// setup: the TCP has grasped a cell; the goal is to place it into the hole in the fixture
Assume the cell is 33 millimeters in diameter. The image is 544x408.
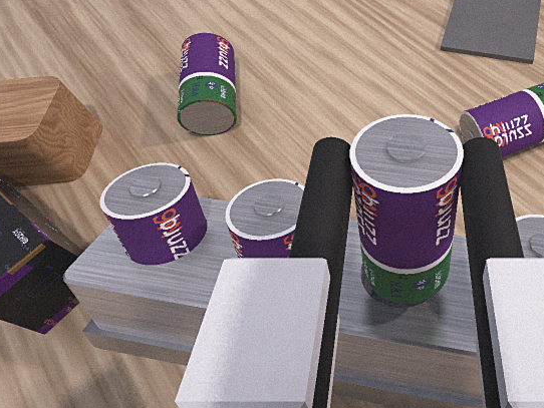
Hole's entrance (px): (401, 271)
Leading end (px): (406, 264)
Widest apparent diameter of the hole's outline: 80 px
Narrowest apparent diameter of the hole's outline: 67 px
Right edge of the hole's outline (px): (441, 272)
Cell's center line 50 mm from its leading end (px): (406, 175)
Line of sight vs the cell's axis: 32 degrees
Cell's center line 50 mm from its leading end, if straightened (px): (410, 164)
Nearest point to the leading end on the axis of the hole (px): (401, 250)
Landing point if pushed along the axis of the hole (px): (405, 285)
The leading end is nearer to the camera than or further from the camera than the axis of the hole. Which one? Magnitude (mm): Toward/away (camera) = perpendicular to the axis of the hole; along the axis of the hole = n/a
Nearer, 6.5 mm
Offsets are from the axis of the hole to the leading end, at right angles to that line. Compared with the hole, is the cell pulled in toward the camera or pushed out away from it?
Pulled in
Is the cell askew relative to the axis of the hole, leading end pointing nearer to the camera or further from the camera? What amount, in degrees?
Further, 5 degrees
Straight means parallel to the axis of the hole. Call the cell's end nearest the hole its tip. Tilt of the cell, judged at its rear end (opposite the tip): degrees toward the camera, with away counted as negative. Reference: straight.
5°
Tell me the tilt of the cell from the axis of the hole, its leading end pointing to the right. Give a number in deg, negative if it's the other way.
1
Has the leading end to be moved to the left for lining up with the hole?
Yes
